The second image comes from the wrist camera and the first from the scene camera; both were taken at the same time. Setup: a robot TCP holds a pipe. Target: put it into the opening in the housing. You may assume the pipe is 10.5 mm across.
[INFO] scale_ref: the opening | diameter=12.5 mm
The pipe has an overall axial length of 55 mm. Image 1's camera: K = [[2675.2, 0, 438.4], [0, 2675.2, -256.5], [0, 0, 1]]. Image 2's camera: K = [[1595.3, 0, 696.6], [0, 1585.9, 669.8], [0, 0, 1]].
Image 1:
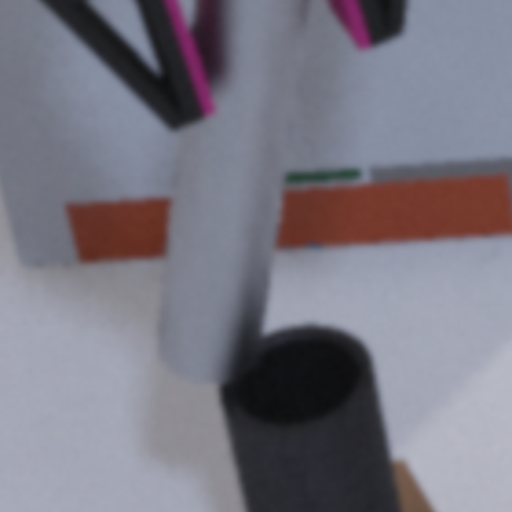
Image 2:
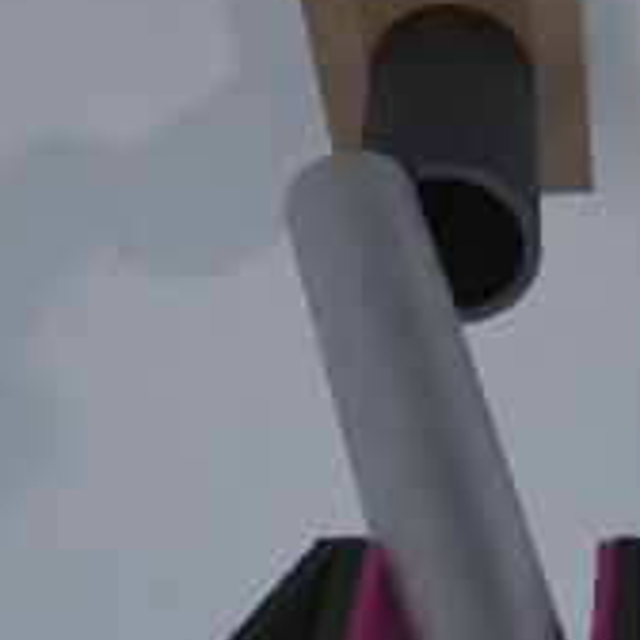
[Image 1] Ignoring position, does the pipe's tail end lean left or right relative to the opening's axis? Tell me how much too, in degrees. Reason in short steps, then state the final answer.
Tip at [208, 345]
30 mm back along its center line: [236, 119]
If it were straight, that would be at [153, 106]
The difference has a component of 78.9 px right
At about 10.65 px/mm, that's 78.9 / 10.65 = 7.4 mm
Its tail end leans asin(7.4 / 30) = 14° that way, so its tip points left
Answer: 14° right

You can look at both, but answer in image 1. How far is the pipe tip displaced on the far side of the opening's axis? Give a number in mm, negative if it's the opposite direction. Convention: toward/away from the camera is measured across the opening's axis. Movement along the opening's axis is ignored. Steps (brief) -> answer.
Image 1: tip at [208, 345], opening at [296, 378]
Image 2: tip at [351, 205], opening at [447, 247]
Let g be the gap along the axis, d the offset away from image 1's camera, and s the offset to the right in image 1
s ≈ -7.8 mm
In image 1 it looks 5.1 mm out along the axis: 0.75 g + 0.66 d + 0.01 s = 5.1
In image 2 it looks -2.7 mm out along the axis: 0.54 g - 0.84 d + 0.02 s = -2.7
Solving: g = 2.7 mm, d = 4.8 mm
Answer: 4.8

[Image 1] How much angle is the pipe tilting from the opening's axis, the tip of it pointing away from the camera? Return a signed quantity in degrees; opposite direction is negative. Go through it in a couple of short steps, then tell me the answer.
If it were straight, the pipe would be seen about 50° from end-on
It's seen about 44° from end-on
Its tail end leans 50 - 44 = 6° closer to the camera, so its tip points farther from the camera
Answer: 6

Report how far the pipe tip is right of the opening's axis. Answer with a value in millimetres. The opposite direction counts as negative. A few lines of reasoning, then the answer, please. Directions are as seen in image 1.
Tip at [208, 345], opening at [296, 378]
Gap along the axis ≈ 2.7 mm
Pushed straight in, it lands at [213, 366]
Its miss has a component of 78.2 px left
Scale that way ≈ 10.06 px/mm
Offset = 78.2 / 10.06 = 7.8 mm
Answer: -7.8

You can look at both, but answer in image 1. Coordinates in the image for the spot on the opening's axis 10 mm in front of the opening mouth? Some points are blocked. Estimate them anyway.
[280, 301]

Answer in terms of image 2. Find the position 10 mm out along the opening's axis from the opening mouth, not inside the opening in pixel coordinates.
[445, 317]

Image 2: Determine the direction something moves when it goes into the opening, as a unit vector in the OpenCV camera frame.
[-0.09, -0.74, 0.67]

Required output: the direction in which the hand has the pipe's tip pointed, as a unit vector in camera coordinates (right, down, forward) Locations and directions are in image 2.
[-0.31, -0.80, 0.51]

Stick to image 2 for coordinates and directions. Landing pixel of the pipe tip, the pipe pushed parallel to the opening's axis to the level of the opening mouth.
[353, 187]
